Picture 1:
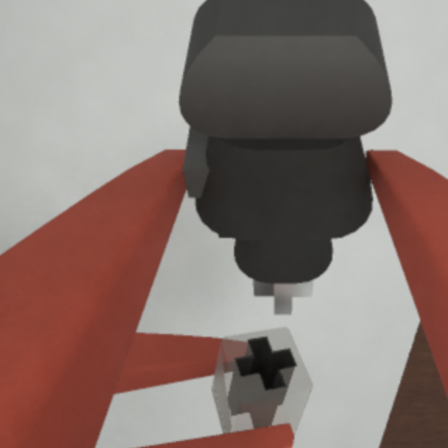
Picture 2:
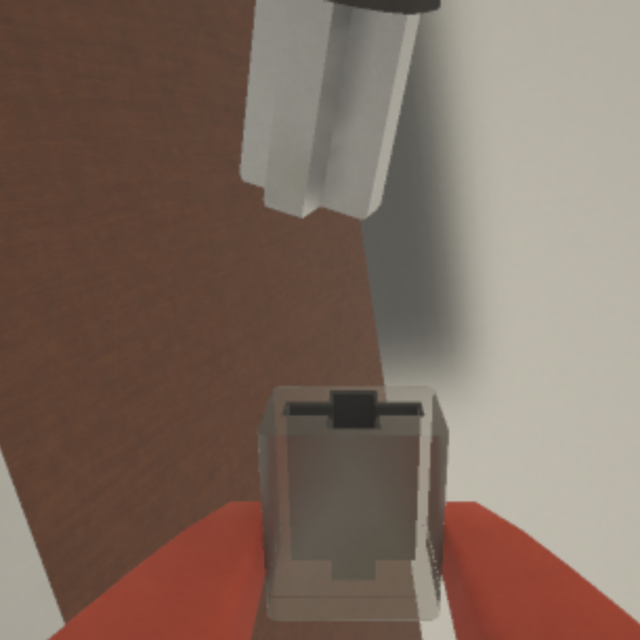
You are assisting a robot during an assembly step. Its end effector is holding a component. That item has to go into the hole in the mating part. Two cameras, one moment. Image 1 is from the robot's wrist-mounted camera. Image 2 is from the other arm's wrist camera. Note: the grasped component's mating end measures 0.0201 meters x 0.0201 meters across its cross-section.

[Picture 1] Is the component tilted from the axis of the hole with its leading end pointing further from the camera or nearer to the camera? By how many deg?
18° further

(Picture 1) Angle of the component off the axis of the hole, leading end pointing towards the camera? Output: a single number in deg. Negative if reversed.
-18

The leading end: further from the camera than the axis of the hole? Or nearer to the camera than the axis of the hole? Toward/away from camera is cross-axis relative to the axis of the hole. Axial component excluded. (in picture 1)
Further

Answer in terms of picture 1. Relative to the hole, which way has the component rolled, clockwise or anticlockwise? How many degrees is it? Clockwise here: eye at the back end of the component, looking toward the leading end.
18° clockwise

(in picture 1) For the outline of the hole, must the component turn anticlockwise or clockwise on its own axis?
Anticlockwise
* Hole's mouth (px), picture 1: (266, 362)
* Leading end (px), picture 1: (282, 289)
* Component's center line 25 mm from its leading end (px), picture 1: (283, 251)
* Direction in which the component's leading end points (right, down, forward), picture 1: [0.00, 0.66, 0.76]
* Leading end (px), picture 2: (309, 195)
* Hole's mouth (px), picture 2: (353, 408)
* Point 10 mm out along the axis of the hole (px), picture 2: (353, 346)
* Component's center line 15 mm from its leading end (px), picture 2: (326, 82)
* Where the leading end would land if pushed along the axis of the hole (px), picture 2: (314, 403)
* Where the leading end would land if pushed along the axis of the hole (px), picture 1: (267, 346)
